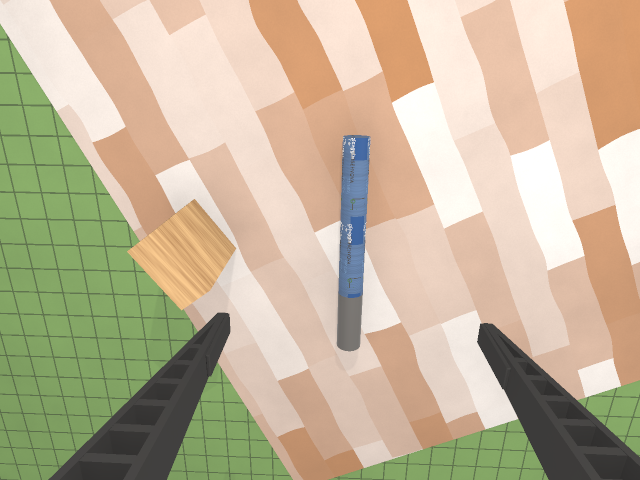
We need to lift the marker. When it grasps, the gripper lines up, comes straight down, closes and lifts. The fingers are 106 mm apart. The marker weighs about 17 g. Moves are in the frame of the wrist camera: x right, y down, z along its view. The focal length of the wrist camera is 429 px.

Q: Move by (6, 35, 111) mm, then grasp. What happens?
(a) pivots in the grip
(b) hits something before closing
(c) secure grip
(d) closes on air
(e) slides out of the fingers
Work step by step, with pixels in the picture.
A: Open fingertips: (273, 341) and (427, 347)
Their height above the table: 8 mm
Way in: clear.
The fingers overlap it by 8 mm from their tips.
Width at the pads: 15 mm
Once gripped, the pads press on it about 5° from head-on.
Weight: about 17 g
Center of mass: (352, 250), 68 mm horizontally from the middle of where it's gripped
The pads can hold that.
Answer: c

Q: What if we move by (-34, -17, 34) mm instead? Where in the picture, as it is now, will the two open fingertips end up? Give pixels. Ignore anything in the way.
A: (178, 275) and (386, 283)

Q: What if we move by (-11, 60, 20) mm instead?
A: (216, 440) and (439, 451)

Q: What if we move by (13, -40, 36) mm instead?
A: (270, 230) and (478, 238)
